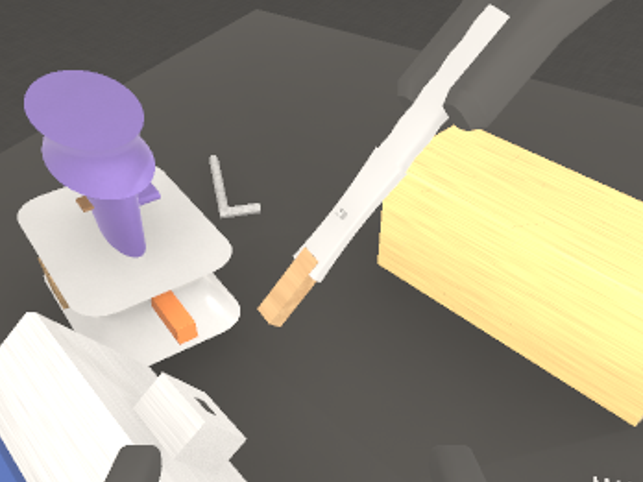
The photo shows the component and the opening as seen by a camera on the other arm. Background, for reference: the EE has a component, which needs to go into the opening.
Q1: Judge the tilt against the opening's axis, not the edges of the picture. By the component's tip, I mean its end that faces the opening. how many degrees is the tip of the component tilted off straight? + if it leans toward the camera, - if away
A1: -16°
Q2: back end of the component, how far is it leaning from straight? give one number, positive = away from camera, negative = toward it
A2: -16°
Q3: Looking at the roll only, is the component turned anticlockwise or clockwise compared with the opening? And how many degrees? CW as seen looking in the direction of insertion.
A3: Hard to tell from this view: probably between 4 degrees clockwise and 33 degrees anticlockwise. A closer look or another angle would help.
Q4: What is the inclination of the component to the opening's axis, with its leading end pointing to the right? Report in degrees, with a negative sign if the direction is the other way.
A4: 2
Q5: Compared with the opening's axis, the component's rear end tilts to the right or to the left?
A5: Left
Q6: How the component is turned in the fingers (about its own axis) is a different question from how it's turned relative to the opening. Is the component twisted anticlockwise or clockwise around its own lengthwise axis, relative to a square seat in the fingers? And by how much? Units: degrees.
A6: Can't tell exactly from this view: somewhere between 14 degrees anticlockwise and 51 degrees anticlockwise. A closer look or another angle would help.
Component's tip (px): (268, 318)
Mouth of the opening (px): (205, 406)
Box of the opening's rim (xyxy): [193, 396, 217, 416]
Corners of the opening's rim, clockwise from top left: (193, 396), (204, 401), (217, 416), (206, 411)
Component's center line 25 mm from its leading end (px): (350, 213)
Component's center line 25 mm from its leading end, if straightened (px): (353, 217)
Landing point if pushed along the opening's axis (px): (201, 398)
